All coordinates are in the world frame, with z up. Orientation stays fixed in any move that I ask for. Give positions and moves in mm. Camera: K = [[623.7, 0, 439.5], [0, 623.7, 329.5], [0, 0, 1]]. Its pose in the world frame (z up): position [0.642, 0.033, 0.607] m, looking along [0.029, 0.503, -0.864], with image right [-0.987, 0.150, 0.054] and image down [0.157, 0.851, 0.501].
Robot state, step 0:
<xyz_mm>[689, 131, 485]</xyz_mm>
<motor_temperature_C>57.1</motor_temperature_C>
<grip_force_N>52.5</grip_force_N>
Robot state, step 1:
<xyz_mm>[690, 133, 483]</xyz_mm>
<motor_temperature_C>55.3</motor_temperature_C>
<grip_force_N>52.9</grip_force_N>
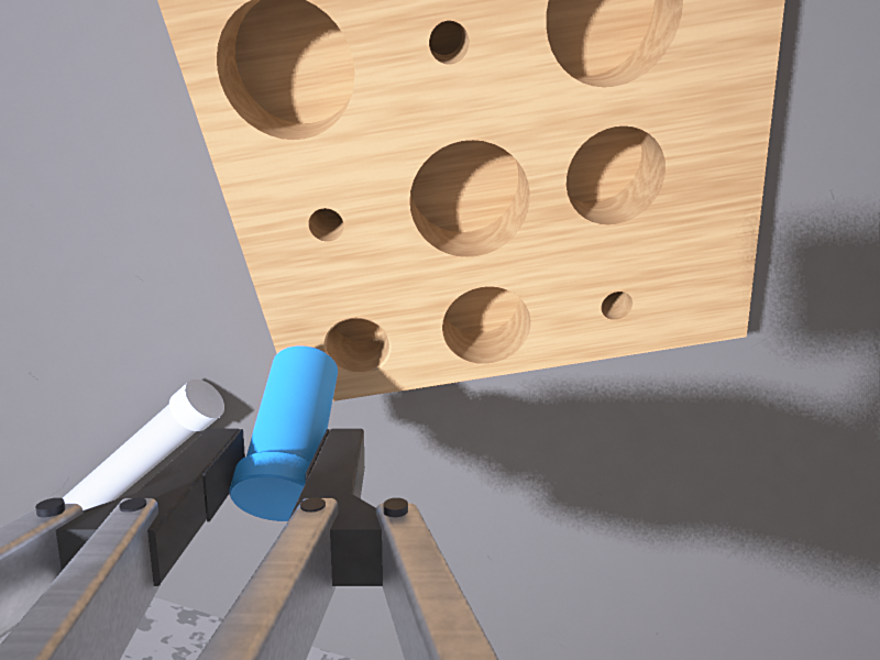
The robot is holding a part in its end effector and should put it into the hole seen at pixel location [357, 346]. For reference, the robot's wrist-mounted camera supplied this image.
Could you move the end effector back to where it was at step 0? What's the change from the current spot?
[-1, -2, 2]
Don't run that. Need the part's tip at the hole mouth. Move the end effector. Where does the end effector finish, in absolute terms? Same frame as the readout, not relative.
[676, 134, 476]
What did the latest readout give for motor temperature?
55.3 C
